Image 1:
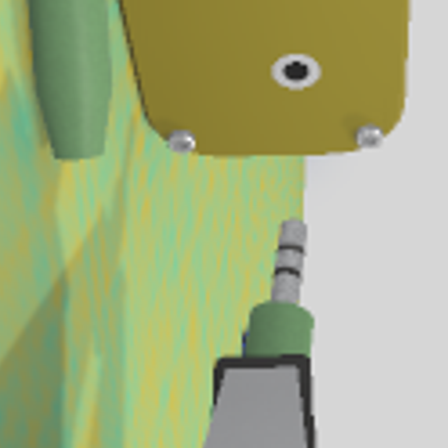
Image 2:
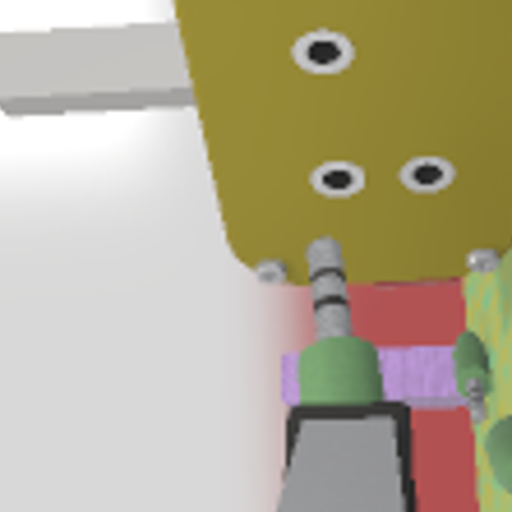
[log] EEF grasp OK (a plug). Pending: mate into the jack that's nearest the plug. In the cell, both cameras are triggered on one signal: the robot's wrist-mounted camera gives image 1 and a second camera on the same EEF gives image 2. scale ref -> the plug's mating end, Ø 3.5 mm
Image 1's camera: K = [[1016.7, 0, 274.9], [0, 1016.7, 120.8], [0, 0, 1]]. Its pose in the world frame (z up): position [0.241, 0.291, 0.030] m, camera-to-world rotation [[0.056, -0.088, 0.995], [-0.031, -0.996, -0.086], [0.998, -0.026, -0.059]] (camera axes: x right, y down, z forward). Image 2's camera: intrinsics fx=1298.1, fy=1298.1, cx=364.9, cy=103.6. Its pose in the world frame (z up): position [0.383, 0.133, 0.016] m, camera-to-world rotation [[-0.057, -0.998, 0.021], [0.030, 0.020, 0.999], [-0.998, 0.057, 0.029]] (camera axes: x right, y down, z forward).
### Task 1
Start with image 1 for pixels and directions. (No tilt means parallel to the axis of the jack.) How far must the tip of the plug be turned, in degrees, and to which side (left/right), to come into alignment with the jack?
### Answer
5.7 degrees, left
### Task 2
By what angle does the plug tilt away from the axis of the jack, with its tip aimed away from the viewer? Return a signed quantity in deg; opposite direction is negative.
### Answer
-1.4
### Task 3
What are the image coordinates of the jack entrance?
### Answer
x=296, y=71
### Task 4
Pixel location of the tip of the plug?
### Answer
x=294, y=224
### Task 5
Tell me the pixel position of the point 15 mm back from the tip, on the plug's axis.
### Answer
x=281, y=325
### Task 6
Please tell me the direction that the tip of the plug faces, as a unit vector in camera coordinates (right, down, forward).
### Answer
[0.12, -0.75, 0.65]
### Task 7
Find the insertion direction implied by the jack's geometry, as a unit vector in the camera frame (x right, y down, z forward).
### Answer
[0.02, -0.73, 0.68]
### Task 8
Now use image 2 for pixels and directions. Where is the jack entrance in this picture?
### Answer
x=323, y=52
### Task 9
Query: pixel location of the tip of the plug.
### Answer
x=323, y=245
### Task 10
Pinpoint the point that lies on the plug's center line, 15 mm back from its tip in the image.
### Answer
x=339, y=369
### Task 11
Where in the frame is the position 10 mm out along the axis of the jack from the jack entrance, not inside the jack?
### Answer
x=323, y=114
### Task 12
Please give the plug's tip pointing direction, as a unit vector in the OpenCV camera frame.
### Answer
[-0.12, -0.70, 0.70]
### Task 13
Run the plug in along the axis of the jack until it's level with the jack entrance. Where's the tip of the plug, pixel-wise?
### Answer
x=323, y=52
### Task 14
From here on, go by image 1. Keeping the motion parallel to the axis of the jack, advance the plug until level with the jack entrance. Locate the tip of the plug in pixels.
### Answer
x=296, y=71
